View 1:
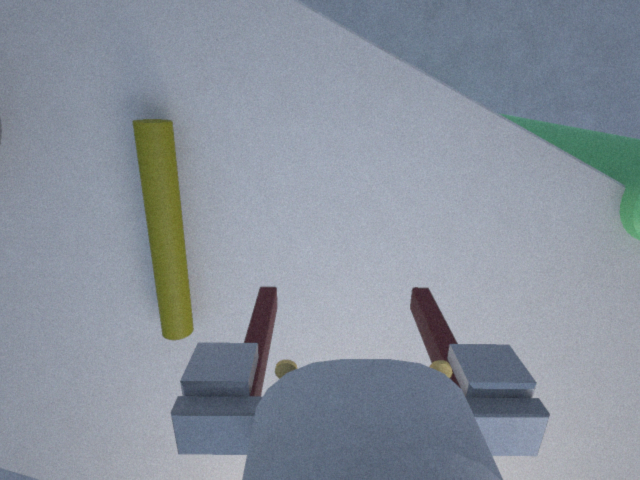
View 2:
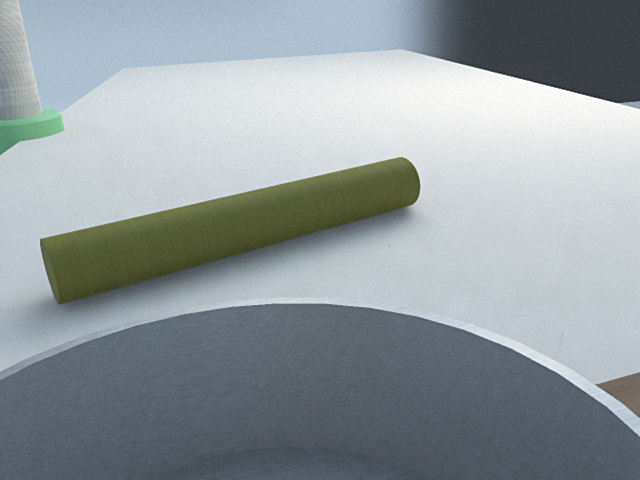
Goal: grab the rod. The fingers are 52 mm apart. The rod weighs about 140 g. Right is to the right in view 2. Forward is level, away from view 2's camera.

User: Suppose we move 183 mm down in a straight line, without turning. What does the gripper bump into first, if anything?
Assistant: Nothing
